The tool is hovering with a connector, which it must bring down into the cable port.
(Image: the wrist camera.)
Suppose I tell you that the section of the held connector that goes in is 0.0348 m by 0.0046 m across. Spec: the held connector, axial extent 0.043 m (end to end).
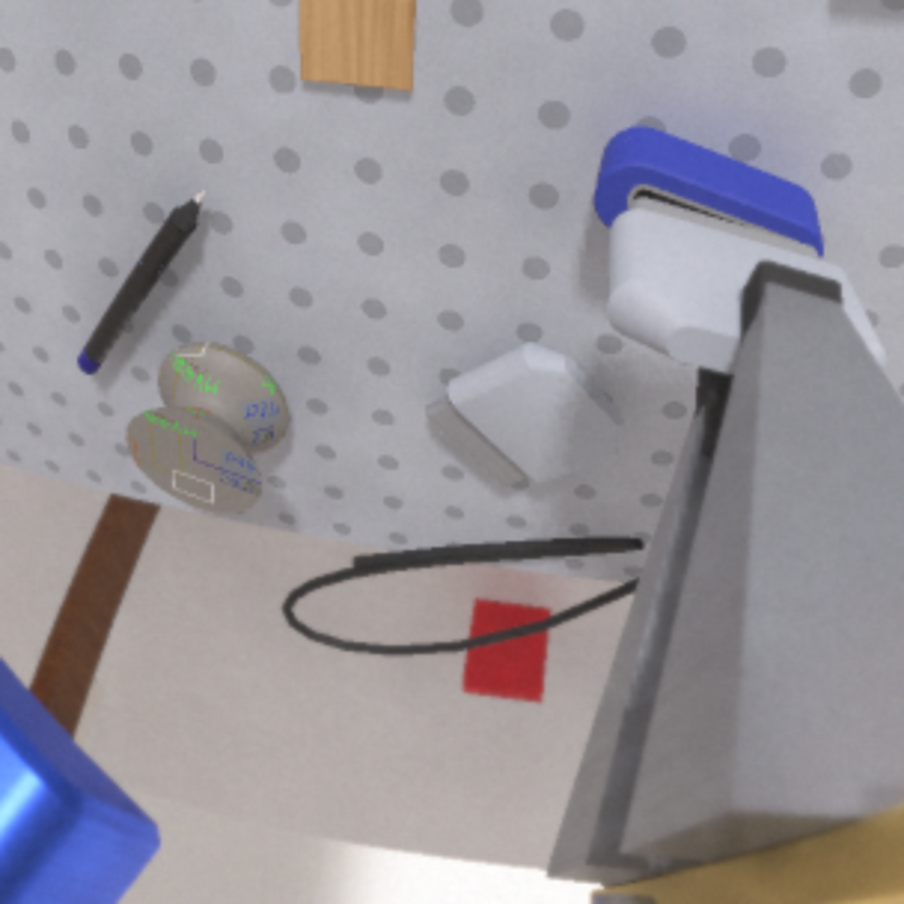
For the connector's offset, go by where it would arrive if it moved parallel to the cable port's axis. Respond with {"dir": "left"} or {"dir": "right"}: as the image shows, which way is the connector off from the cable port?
{"dir": "right"}
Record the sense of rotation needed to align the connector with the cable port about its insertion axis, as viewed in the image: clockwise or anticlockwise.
clockwise
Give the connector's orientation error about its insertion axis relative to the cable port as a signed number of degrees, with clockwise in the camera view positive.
-4°
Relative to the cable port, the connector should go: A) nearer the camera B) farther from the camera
B
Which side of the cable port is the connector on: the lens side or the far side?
the lens side
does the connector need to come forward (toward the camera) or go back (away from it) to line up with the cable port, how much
back, 8.1 mm
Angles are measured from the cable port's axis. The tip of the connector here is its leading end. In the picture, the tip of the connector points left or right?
left
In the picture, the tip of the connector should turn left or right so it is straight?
right
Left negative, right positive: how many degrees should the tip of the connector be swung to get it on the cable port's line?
5°
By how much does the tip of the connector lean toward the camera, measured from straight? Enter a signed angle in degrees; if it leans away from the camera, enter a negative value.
-11°
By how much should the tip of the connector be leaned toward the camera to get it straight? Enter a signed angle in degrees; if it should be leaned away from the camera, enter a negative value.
11°
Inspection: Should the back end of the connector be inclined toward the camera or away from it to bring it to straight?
The back end should be inclined 11° away from the camera.
